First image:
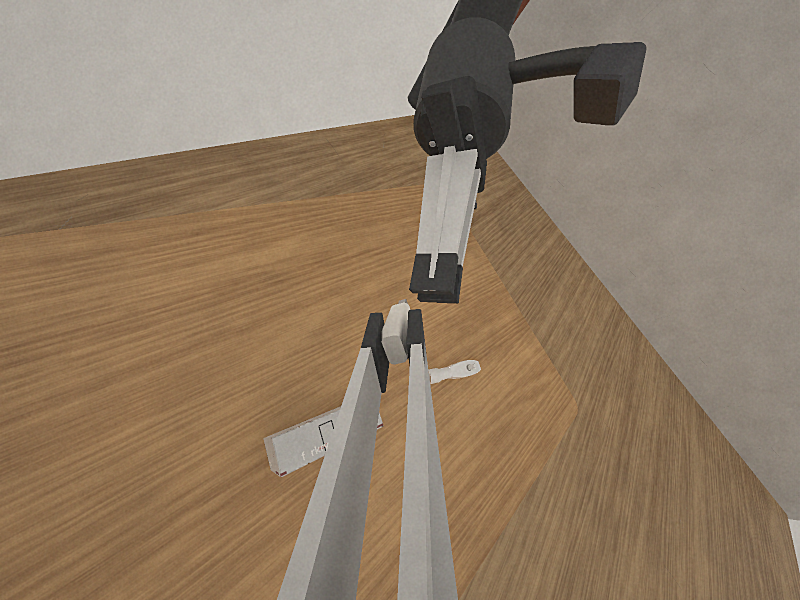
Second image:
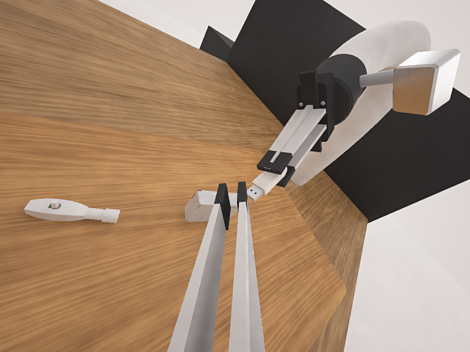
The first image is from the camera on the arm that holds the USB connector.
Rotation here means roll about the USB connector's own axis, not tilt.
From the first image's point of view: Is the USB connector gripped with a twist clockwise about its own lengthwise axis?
No
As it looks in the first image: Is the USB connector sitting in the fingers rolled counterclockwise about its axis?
Yes
